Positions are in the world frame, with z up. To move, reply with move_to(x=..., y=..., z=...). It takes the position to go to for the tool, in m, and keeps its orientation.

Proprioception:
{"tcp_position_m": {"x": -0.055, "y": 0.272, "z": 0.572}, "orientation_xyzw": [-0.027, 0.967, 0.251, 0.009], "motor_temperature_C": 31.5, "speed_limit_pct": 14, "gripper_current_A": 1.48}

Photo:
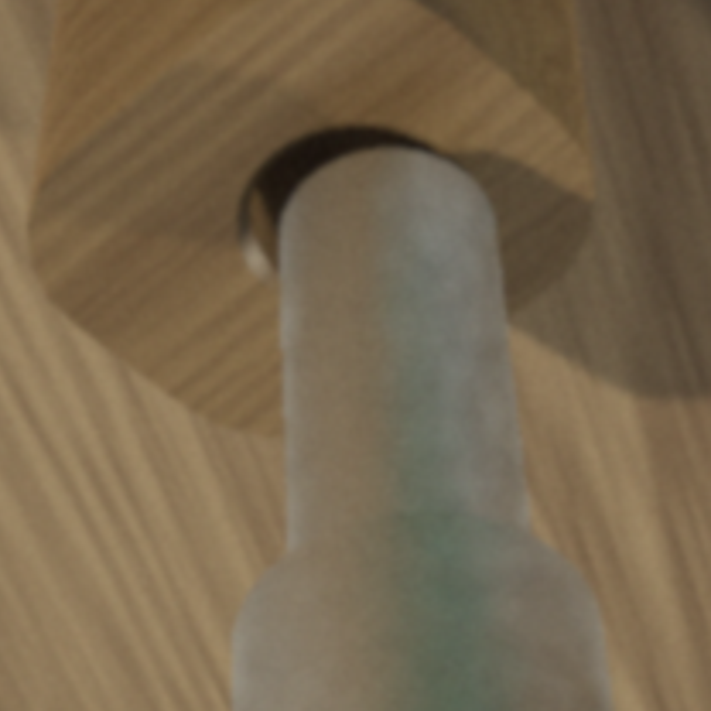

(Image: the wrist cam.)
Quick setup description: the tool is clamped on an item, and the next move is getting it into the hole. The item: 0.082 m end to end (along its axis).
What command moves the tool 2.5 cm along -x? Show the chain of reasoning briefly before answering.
Now at {"x": -0.055, "y": 0.272, "z": 0.572}
Move by {"x": -0.025, "y": 0.000, "z": 0.000}
x: -0.055 - 0.025 = -0.080
y: 0.272 + 0.000 = 0.272
z: 0.572 + 0.000 = 0.572
So: move_to(x=-0.080, y=0.272, z=0.572)
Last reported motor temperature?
31.5 C
